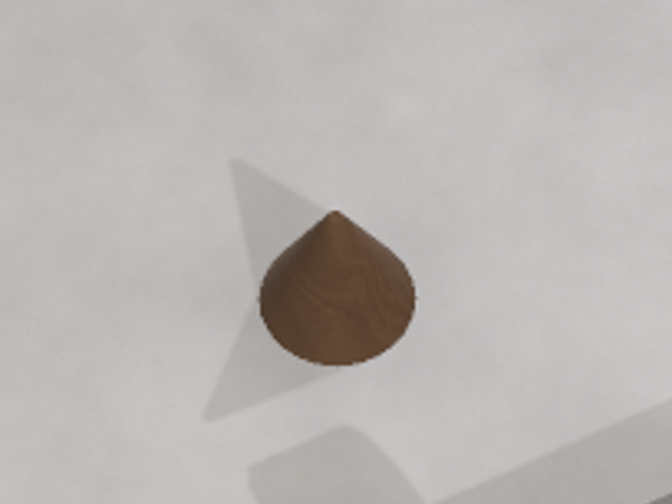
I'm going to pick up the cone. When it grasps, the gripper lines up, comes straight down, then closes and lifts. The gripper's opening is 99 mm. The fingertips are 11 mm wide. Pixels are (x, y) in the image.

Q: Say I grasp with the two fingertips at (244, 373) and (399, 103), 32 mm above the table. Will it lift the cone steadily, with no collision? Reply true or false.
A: true
